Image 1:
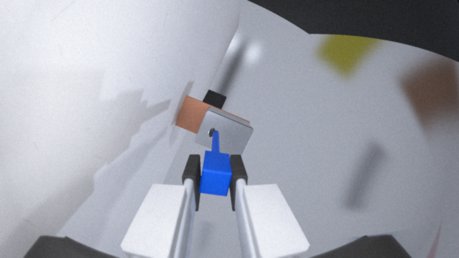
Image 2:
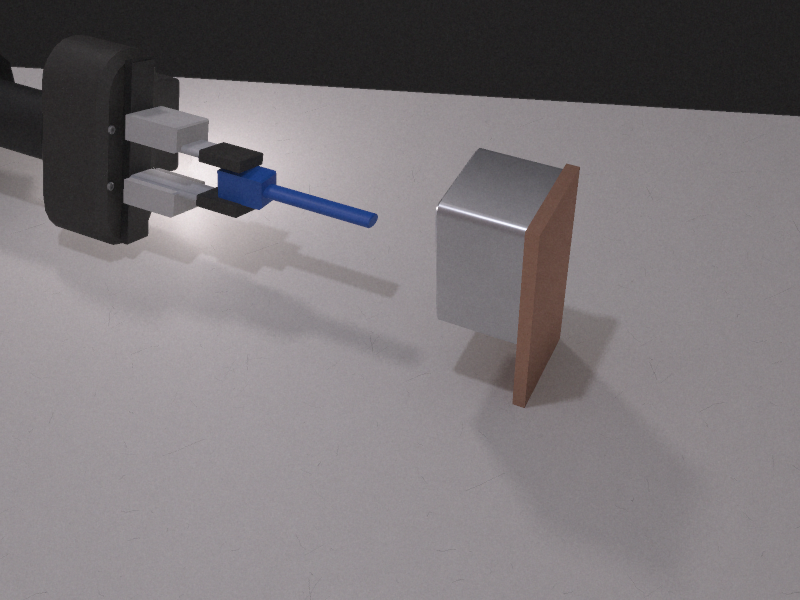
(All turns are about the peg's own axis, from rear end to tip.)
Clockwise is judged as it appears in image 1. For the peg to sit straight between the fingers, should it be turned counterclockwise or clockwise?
counterclockwise
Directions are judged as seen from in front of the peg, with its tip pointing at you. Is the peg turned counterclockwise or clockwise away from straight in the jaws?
counterclockwise
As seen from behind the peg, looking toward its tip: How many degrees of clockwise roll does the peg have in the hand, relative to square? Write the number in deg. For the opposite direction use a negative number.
10
